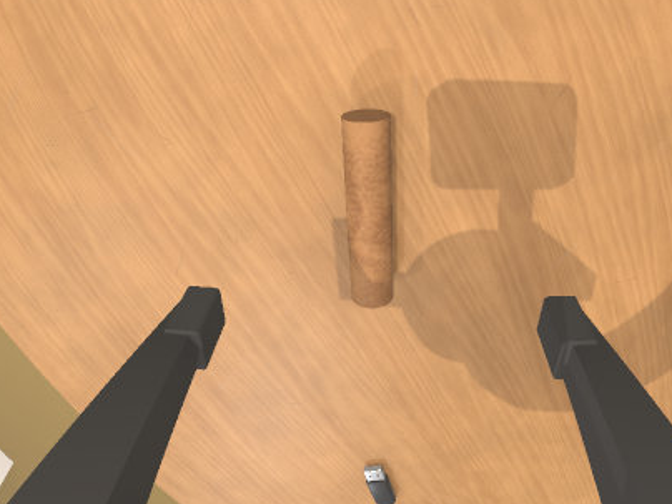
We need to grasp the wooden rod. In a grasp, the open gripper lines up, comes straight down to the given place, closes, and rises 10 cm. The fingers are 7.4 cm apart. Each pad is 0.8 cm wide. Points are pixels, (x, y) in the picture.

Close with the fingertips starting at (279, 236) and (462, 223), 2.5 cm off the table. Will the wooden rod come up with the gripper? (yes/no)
no
